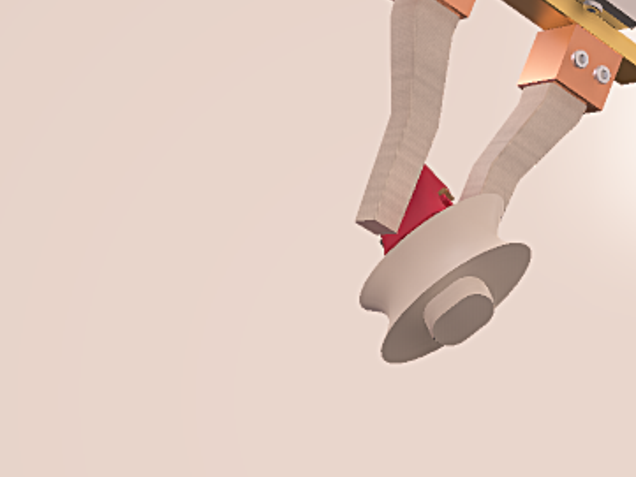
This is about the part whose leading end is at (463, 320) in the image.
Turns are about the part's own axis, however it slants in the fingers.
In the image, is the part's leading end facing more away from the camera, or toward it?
Toward
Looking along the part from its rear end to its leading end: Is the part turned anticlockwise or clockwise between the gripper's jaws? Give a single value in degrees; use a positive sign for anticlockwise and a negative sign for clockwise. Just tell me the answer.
13
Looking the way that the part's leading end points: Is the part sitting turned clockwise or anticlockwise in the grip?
Anticlockwise
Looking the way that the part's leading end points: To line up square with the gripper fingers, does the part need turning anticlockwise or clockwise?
Clockwise
